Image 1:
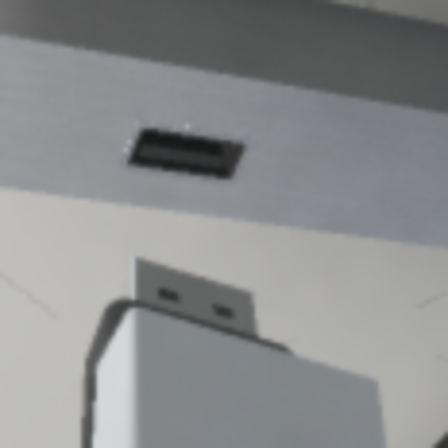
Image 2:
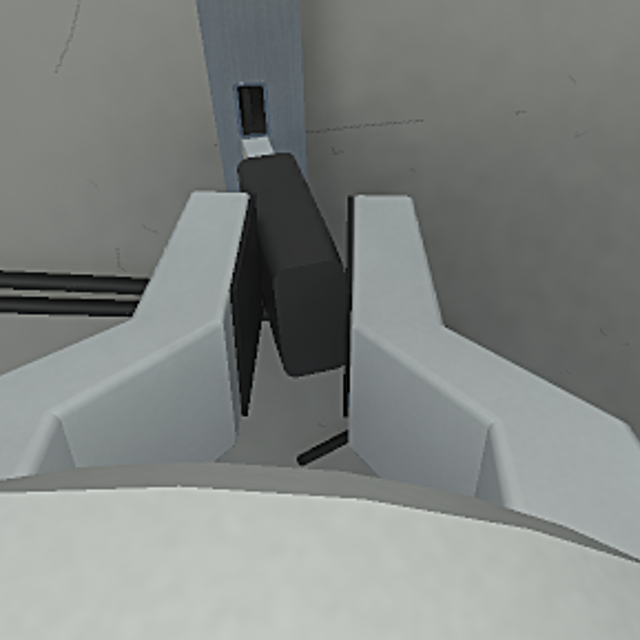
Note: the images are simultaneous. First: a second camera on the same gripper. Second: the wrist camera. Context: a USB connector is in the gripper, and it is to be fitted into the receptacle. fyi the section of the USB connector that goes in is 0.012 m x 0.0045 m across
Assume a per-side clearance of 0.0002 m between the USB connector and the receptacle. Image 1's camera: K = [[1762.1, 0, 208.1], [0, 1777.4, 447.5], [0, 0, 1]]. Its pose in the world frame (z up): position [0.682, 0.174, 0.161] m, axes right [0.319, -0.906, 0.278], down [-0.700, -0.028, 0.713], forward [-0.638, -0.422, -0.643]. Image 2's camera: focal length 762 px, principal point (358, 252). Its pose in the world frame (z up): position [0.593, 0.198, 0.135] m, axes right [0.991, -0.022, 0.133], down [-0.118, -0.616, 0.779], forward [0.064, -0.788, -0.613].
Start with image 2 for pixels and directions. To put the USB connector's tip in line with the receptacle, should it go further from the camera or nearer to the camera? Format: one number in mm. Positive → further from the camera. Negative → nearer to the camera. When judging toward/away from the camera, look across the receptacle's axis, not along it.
+7.5
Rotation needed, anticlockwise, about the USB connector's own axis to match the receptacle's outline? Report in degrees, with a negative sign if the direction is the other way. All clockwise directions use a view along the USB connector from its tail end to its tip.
0
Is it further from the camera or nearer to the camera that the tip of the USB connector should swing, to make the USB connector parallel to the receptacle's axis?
nearer
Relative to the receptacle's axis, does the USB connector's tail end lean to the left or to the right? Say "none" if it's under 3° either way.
right
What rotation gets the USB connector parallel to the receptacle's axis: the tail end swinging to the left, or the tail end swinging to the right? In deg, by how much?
left, 7°
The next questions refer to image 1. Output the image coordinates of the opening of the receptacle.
(187, 154)
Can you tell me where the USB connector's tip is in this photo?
(186, 293)
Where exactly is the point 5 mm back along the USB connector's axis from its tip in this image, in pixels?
(187, 320)
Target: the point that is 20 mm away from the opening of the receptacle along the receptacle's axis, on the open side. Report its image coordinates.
(242, 279)
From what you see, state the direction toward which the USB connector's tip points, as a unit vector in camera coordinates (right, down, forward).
[-0.03, -0.56, 0.83]
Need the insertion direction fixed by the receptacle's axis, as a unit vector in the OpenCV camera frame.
[-0.28, -0.71, 0.64]
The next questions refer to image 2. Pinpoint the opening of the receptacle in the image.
(252, 110)
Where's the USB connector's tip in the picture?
(258, 170)
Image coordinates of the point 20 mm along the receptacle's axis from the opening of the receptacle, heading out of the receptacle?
(257, 185)
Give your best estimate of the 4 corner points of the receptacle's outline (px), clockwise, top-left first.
(236, 86), (262, 84), (267, 133), (242, 134)
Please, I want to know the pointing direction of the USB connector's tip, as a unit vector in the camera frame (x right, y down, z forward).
[-0.27, -0.53, 0.81]
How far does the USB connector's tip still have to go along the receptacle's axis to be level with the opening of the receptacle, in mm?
23.8 mm
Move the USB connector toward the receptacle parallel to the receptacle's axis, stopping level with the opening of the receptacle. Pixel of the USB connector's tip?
(251, 79)
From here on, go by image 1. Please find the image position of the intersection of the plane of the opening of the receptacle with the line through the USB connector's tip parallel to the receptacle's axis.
(123, 139)
